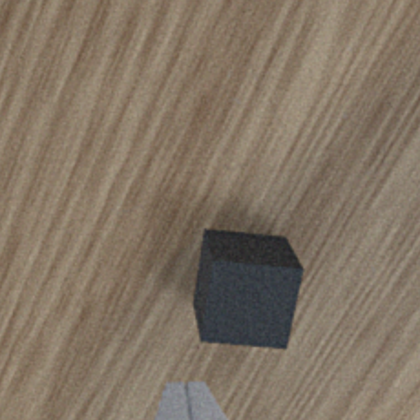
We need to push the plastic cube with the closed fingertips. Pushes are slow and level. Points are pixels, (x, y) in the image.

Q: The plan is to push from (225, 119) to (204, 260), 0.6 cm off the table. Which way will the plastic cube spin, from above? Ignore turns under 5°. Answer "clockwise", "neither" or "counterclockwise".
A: counterclockwise
